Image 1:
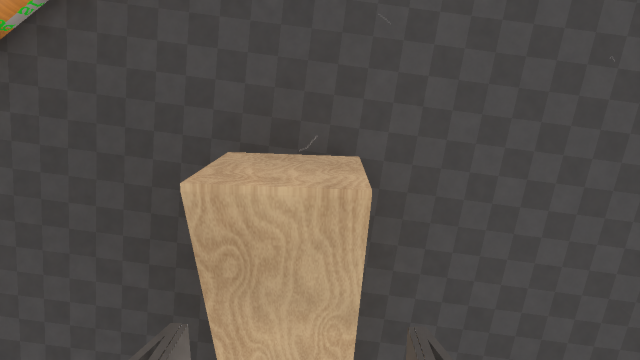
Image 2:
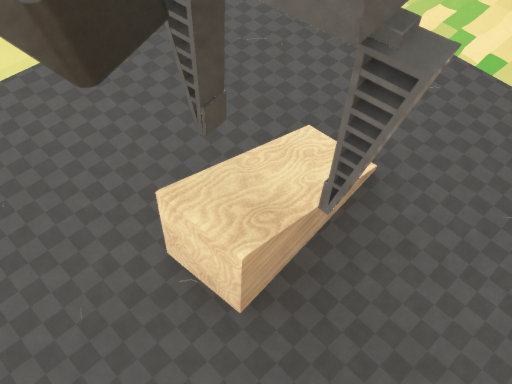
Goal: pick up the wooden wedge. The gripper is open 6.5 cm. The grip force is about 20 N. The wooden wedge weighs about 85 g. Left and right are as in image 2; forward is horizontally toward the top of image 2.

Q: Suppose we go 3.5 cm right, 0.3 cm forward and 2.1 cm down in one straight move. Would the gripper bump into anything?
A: Yes
